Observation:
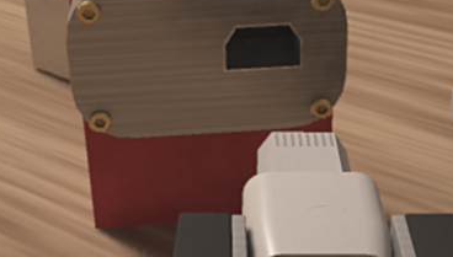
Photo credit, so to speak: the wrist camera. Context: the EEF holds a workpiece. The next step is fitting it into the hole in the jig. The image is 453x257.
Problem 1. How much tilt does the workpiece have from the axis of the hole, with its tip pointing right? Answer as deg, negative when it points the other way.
3.5
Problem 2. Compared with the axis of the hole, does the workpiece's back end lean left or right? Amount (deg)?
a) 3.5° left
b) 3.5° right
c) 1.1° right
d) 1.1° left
a
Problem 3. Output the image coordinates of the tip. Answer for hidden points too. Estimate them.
(301, 153)
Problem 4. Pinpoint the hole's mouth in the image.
(263, 47)
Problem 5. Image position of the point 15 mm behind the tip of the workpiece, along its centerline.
(310, 214)
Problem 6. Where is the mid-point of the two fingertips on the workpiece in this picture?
(316, 242)
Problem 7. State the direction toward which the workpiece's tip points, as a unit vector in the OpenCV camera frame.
[0.00, -0.43, 0.90]
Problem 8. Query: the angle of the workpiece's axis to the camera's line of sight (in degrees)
37.8
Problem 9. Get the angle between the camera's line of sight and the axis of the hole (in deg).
29.3
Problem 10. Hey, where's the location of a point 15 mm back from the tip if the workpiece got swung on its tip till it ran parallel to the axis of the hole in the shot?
(315, 211)
